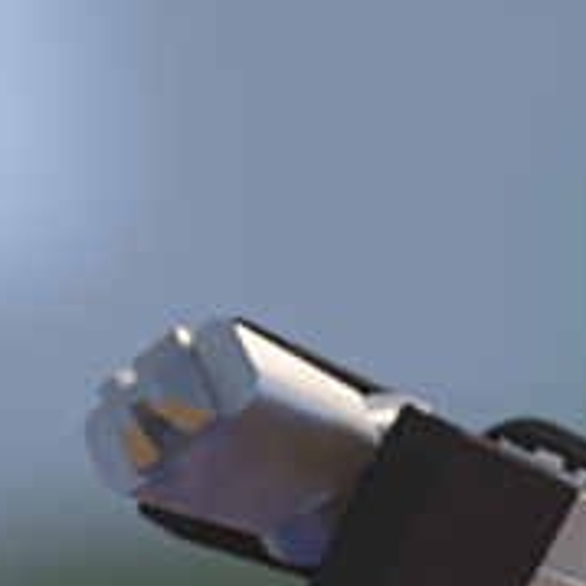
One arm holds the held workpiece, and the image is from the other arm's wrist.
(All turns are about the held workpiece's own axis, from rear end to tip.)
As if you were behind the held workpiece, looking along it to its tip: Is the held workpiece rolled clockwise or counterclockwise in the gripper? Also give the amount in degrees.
counterclockwise, 32°
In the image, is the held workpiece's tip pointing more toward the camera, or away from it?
toward
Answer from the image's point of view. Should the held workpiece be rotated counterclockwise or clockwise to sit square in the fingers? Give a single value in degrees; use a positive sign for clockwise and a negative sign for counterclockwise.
-32
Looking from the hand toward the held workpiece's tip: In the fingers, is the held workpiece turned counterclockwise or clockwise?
counterclockwise
